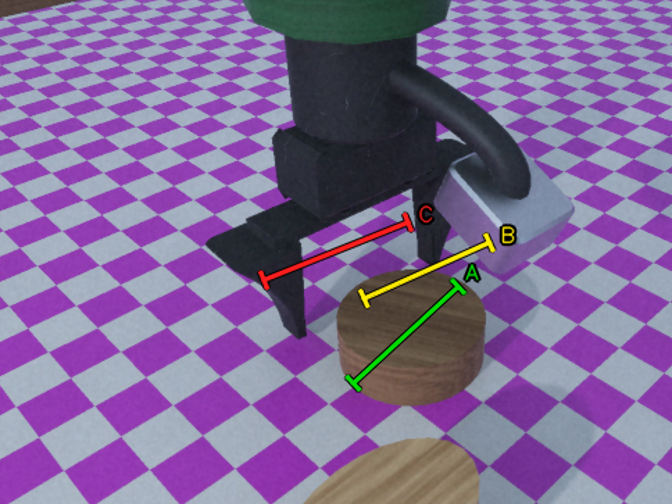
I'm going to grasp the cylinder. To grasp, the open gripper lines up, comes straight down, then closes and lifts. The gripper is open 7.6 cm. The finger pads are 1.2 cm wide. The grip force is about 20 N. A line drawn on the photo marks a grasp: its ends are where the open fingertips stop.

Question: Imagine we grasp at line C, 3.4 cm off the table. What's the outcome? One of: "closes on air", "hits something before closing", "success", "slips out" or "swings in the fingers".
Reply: closes on air
